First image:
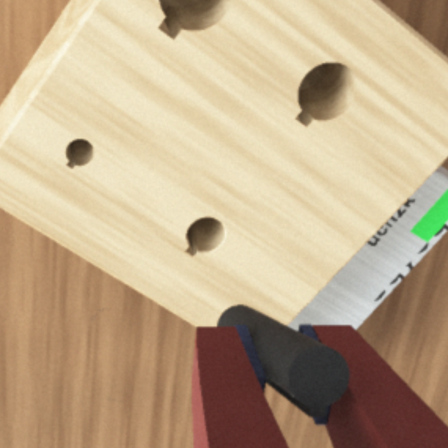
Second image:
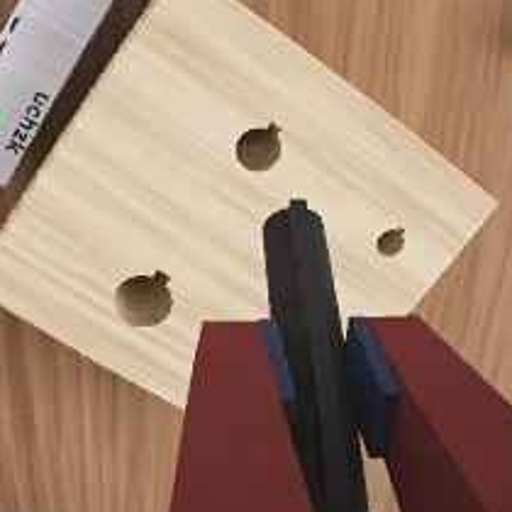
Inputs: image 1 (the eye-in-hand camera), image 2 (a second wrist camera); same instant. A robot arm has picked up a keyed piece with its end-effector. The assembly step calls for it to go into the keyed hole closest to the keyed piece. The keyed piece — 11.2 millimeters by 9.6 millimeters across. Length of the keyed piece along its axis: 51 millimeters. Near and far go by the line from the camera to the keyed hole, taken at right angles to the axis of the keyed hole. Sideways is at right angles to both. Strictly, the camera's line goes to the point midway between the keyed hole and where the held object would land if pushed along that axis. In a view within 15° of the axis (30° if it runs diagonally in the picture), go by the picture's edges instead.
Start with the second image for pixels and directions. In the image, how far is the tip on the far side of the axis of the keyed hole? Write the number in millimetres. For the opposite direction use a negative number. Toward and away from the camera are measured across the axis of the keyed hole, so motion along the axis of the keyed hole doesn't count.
0.1

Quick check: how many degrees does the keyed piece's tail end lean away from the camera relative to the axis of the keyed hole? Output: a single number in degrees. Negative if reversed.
21

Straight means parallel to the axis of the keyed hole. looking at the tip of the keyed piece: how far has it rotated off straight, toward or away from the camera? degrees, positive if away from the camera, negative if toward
-21°

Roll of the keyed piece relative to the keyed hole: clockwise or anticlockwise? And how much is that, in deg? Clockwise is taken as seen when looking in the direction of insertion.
anticlockwise, 35°

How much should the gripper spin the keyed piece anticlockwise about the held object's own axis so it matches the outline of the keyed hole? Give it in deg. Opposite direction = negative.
-35

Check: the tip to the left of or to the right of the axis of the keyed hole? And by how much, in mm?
0.0 mm

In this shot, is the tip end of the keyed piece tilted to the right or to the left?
It's tilted to the right.
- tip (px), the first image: [239, 327]
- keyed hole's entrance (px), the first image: [205, 235]
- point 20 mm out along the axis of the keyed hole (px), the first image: [219, 272]
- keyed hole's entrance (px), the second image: [258, 150]
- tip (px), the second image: [292, 229]
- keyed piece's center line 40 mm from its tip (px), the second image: [323, 470]
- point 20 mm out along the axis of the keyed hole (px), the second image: [271, 179]
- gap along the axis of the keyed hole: 43.9 mm
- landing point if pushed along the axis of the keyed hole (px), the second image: [258, 150]
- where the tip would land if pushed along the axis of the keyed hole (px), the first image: [205, 234]
